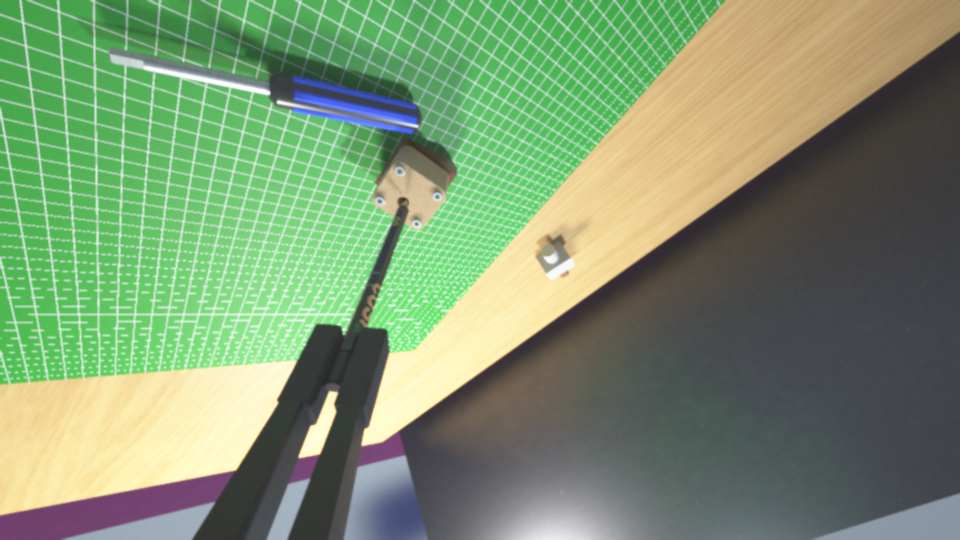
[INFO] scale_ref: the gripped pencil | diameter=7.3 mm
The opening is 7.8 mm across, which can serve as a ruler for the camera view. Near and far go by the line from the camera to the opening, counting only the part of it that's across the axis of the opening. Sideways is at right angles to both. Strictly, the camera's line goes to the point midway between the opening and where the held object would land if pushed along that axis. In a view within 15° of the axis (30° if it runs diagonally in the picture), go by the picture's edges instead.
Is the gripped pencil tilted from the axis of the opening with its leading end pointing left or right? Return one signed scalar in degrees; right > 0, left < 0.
1
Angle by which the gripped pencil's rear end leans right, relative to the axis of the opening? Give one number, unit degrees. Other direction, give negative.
-1
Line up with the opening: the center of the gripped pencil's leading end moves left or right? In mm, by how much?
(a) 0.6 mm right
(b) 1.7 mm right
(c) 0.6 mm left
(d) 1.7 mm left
d
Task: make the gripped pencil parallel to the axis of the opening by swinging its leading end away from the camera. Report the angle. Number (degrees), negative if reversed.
1
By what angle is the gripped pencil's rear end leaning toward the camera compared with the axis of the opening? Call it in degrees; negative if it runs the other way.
-1
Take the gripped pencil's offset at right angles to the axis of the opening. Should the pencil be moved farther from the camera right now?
Yes
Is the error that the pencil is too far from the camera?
No
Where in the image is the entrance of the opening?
(403, 202)
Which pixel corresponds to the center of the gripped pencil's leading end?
(406, 201)
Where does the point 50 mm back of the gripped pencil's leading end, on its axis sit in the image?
(389, 245)
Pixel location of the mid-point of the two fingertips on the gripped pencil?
(354, 338)
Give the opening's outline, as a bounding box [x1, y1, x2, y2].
[397, 196, 409, 207]
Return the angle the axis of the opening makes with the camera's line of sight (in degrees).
28°
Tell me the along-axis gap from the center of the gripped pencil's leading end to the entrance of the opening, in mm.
2.2 mm
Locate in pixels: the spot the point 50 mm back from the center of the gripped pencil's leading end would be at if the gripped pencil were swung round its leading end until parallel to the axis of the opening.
(391, 244)
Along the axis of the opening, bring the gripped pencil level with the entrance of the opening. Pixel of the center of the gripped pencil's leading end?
(407, 199)
